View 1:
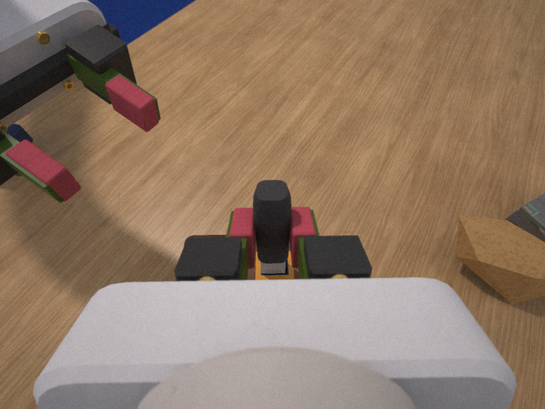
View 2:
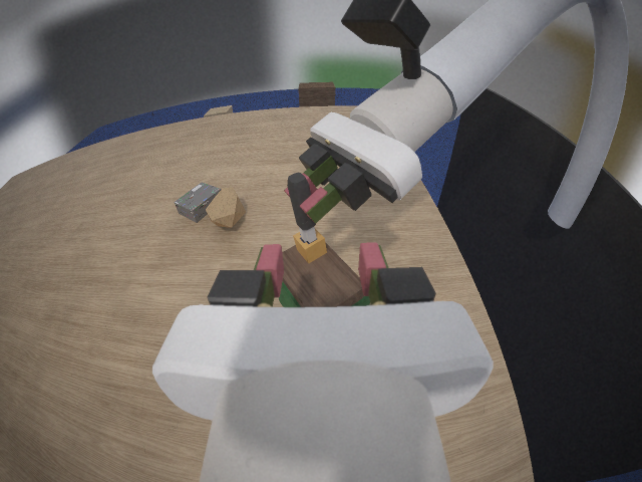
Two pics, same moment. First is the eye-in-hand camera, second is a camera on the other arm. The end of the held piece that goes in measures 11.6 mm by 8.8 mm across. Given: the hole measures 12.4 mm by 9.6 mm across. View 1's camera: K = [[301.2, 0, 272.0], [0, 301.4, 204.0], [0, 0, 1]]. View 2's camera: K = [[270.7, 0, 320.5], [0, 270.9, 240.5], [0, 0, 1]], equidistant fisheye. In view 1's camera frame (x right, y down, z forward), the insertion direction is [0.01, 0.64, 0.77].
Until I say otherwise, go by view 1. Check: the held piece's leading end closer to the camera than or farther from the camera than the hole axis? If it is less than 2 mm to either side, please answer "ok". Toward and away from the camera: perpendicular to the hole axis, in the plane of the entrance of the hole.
ok
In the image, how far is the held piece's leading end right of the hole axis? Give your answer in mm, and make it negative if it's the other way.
-1
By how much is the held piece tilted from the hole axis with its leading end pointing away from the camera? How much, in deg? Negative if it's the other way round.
0
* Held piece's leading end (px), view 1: [273, 267]
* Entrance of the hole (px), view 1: [274, 267]
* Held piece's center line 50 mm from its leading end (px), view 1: [272, 202]
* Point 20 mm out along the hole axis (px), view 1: [274, 245]
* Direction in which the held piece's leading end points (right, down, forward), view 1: [0.01, 0.64, 0.77]
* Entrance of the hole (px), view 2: [308, 236]
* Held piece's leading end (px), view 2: [309, 237]
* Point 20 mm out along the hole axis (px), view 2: [304, 218]
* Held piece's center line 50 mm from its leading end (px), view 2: [298, 186]
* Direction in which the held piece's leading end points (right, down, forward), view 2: [0.11, 0.66, 0.74]
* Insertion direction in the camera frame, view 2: [0.11, 0.66, 0.74]
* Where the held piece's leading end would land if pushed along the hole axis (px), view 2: [309, 237]
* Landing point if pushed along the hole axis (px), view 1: [273, 267]
